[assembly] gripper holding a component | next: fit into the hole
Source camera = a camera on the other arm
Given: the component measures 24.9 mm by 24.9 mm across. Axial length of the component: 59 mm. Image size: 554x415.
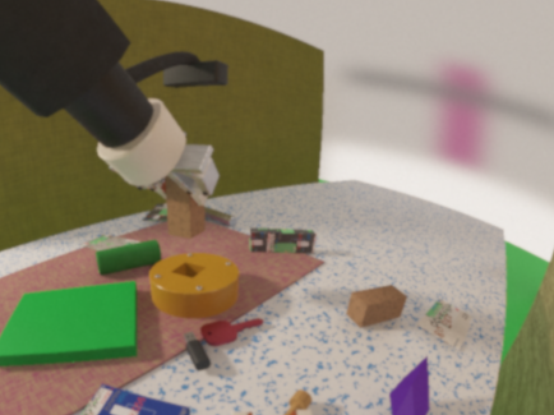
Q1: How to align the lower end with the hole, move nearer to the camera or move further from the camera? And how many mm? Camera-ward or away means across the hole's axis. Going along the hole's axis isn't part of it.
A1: Can't tell exactly from this view: somewhere between 4.0 mm nearer and 8.0 mm further. I'd look again from closer, or from another side.
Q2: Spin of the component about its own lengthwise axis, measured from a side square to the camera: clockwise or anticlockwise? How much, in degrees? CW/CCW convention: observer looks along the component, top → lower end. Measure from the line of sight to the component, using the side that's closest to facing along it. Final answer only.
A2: 34° clockwise
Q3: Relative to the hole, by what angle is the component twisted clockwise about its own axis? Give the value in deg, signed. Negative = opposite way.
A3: 0
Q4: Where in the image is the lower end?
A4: (186, 232)
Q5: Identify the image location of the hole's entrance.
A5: (188, 269)
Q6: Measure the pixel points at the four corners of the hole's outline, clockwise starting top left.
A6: (170, 272), (185, 262), (206, 267), (192, 278)
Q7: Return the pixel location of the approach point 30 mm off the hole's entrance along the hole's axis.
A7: (187, 241)
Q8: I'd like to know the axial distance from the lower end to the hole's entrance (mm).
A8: 39.5
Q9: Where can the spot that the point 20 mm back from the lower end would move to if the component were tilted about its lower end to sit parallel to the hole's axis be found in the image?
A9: (186, 212)
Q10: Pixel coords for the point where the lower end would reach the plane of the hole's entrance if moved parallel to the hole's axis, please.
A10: (188, 269)
